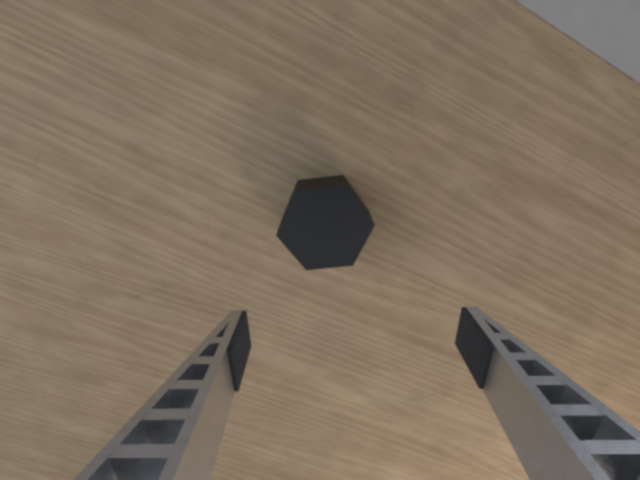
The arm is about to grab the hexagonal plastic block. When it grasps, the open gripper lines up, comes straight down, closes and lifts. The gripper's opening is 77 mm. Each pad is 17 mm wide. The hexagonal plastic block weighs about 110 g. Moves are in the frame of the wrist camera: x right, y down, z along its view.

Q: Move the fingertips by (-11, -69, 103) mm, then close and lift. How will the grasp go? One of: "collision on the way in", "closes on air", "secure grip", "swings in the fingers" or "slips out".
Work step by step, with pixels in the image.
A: Open fingertips: (266, 187) and (376, 185)
Their height above the table: 37 mm
Way in: clear.
Between the pads: nothing. They close 3 mm short of it.
Answer: closes on air
